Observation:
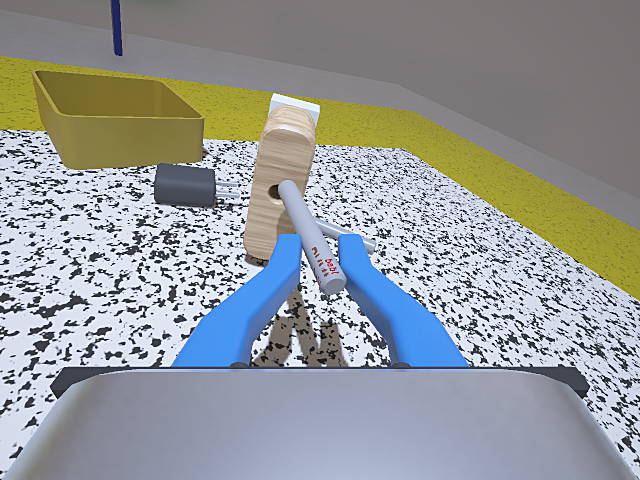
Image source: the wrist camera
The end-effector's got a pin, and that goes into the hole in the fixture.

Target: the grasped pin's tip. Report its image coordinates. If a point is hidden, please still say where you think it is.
(286, 187)
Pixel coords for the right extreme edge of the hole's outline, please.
(288, 196)
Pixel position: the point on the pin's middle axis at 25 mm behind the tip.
(297, 210)
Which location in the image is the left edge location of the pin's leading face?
(279, 187)
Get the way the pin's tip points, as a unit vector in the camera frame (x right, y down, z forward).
[-0.29, -0.55, 0.78]
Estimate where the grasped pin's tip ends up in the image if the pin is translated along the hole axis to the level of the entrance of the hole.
(287, 182)
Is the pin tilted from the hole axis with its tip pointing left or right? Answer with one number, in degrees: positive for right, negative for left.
-16
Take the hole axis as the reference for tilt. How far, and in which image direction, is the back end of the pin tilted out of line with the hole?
16° to the right
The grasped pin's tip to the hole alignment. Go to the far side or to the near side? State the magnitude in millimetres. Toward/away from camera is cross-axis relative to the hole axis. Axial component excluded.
9 mm to the far side
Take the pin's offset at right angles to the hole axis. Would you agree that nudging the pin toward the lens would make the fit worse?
Yes
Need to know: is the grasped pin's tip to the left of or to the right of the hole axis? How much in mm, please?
4 mm right
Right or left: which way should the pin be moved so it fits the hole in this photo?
left
